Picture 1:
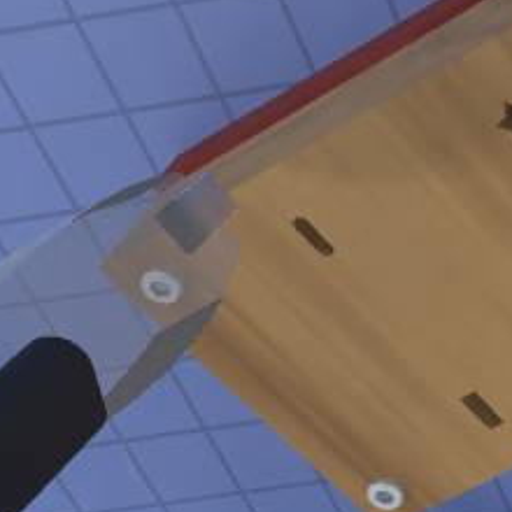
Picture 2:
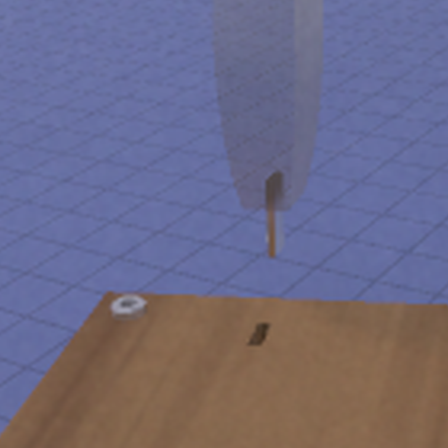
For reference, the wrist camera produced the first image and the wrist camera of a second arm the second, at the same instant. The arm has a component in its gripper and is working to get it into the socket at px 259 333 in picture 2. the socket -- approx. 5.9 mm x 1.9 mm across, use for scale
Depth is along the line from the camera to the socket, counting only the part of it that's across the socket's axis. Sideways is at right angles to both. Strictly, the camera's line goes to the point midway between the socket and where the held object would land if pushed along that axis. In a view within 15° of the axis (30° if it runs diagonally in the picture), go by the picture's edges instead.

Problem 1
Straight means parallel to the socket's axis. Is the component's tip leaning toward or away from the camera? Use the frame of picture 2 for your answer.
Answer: It's leaning toward the camera.

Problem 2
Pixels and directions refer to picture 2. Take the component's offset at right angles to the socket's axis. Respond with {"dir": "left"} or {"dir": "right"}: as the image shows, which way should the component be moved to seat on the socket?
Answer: {"dir": "left"}

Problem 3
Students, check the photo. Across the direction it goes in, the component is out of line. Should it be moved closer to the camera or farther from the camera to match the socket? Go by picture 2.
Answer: Closer

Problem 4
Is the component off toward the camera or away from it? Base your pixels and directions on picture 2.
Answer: away

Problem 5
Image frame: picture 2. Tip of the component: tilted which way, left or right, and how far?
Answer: 4° to the left

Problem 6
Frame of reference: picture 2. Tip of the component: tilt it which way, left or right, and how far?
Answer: 4° to the right

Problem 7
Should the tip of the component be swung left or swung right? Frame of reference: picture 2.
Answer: It should be swung right.
